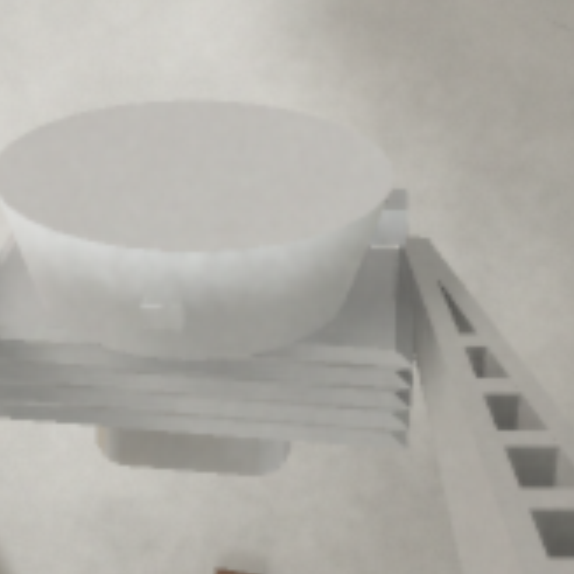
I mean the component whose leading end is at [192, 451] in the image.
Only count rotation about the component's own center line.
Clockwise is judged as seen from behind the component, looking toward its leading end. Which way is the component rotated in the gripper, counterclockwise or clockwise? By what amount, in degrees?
8° clockwise
